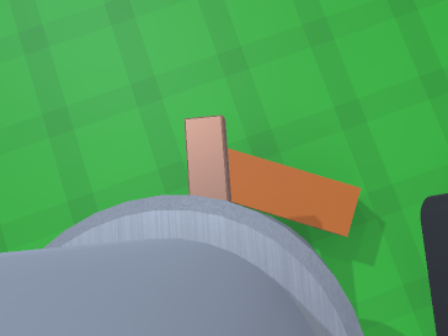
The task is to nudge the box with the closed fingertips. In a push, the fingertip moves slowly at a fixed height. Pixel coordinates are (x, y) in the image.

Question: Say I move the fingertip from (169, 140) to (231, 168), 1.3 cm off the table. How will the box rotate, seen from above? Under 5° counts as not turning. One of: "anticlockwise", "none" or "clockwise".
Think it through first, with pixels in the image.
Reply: In the image, it goes mostly right.
The center of mass is at (285, 193).
The push's line passes through the center of mass.
Pushing right, through the center of mass, slides it with almost no turn.
Answer: none
